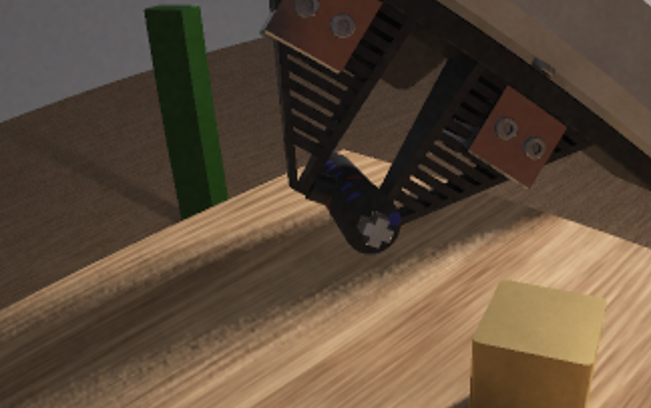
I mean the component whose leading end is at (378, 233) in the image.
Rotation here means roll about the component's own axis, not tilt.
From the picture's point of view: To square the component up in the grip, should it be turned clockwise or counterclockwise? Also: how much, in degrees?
clockwise, 9.2°
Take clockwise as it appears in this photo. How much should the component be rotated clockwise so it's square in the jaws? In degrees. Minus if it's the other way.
9.2
